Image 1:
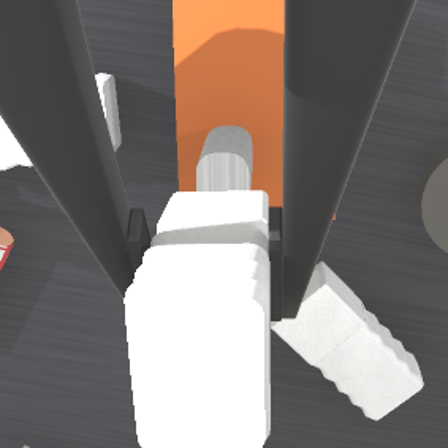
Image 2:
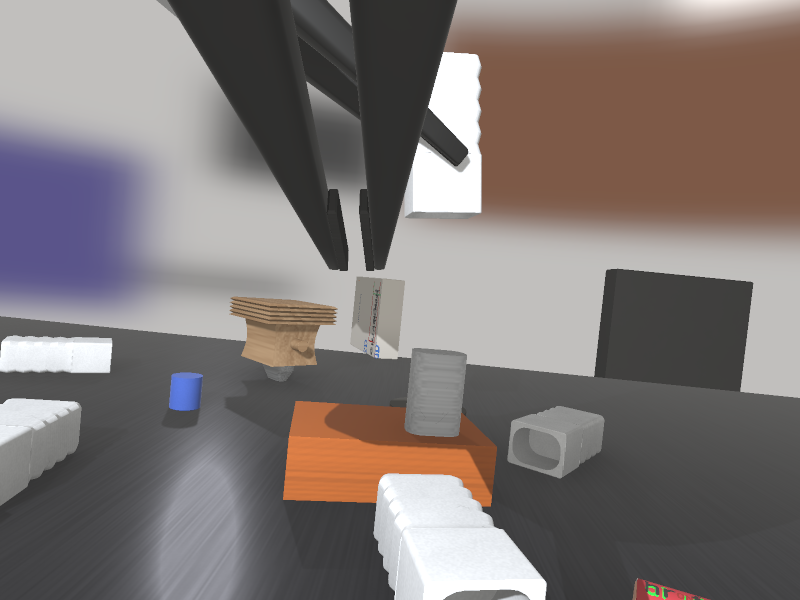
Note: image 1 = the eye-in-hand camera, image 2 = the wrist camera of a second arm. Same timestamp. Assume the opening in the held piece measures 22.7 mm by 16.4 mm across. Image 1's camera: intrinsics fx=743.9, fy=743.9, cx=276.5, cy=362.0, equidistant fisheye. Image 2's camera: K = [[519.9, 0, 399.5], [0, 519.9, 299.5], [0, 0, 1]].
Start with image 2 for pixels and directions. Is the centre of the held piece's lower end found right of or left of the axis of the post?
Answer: Left

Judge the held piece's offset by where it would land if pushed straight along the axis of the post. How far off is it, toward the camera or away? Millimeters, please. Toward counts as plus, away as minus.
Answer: -2 mm

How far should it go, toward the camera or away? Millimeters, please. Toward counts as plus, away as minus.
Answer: +2 mm

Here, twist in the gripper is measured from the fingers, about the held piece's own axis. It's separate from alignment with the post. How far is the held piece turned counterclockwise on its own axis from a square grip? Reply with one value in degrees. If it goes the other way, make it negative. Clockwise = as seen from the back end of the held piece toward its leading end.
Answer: 0

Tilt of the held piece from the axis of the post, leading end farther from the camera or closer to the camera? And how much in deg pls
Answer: Farther, 1°

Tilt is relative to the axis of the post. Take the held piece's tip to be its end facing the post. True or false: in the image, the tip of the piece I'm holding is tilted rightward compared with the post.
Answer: True

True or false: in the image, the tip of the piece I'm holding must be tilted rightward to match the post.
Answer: False
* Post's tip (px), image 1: (222, 188)
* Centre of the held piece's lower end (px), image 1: (221, 251)
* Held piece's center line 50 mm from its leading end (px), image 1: (202, 353)
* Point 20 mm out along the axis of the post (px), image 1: (217, 213)
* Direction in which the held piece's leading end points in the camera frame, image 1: [-0.01, -0.44, 0.90]
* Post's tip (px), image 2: (439, 351)
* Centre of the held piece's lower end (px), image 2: (441, 215)
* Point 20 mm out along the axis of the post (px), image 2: (444, 300)
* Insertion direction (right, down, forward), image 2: [-0.10, 0.99, 0.03]
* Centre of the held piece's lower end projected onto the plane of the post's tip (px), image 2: (428, 350)
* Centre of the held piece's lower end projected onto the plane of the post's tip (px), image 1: (233, 175)

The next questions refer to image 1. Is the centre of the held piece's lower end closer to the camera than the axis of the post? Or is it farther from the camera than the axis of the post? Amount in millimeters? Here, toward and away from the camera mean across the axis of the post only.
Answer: Closer, 4 mm
